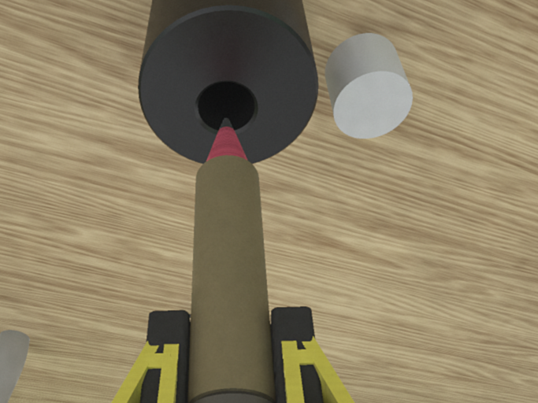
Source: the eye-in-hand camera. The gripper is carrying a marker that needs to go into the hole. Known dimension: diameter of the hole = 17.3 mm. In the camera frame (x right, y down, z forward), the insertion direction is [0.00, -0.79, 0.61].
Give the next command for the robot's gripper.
It's lined up and straight, so guide it straight in.
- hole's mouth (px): x=226, y=109
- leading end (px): x=226, y=120
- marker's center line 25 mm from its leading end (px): x=227, y=177
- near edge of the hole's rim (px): x=226, y=83
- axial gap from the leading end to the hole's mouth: 5.2 mm
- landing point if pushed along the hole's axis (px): x=226, y=109
